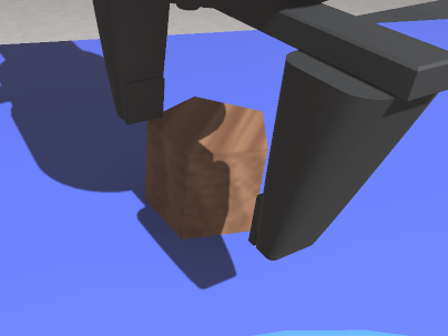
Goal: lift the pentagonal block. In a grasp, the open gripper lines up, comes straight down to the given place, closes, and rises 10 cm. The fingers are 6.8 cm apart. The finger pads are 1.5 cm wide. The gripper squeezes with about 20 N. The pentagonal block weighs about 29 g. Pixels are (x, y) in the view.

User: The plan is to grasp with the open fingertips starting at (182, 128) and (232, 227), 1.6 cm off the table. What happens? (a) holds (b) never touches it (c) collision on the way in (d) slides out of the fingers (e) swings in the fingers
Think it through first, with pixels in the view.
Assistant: Way in: clear.
The fingers overlap it by 2.0 cm from their tips.
Width at the pads: 4.2 cm
Once gripped, the pads press on it head-on.
Weight: about 29 g
Center of mass: (207, 166), 0.2 cm horizontally from the middle of where it's gripped
The pads can hold that.
Answer: a
